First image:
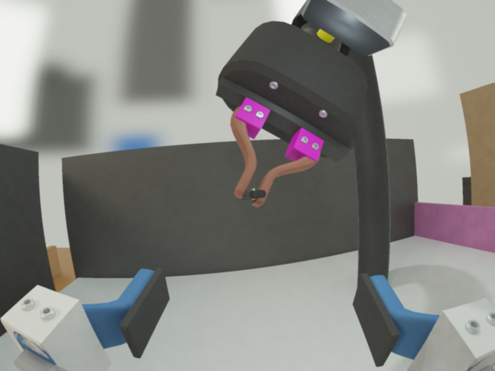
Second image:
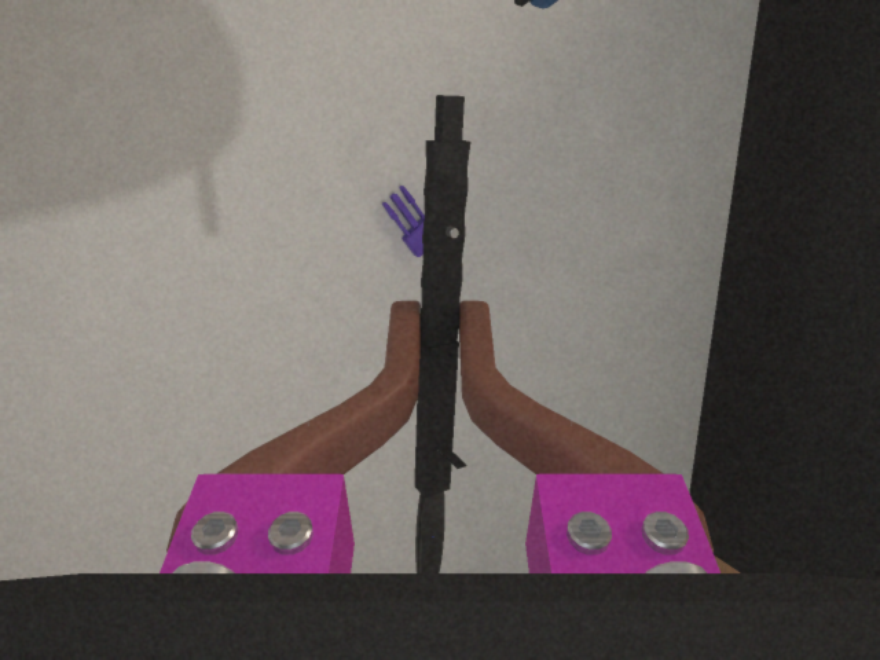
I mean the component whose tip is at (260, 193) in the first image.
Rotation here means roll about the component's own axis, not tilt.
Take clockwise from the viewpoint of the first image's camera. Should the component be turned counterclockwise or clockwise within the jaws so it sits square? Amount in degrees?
32° clockwise

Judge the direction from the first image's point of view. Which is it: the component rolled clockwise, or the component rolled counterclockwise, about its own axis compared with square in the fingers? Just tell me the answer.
Counterclockwise
